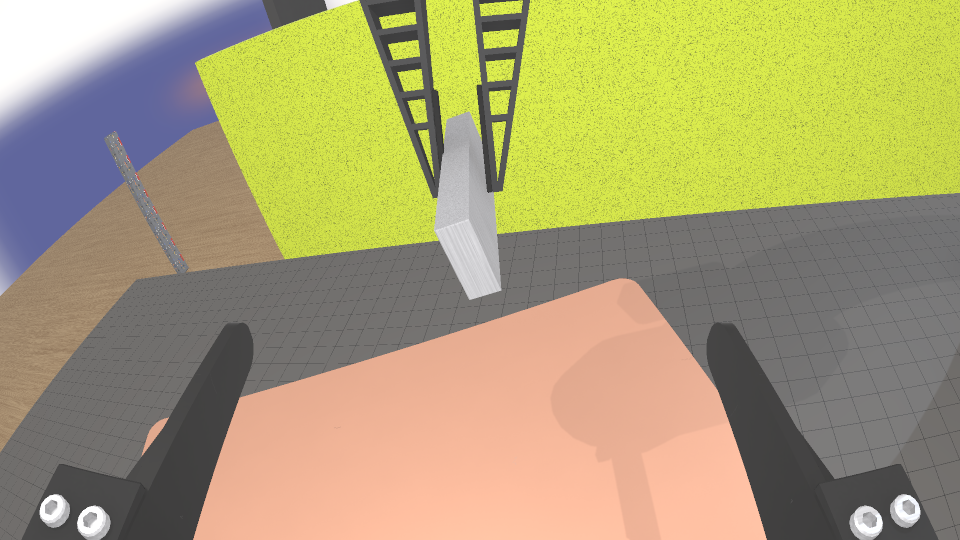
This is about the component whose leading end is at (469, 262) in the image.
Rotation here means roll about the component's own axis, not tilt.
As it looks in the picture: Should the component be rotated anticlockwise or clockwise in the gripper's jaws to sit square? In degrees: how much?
Clockwise, 15°
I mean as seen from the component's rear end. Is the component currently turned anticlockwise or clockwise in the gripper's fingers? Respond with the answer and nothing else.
Clockwise
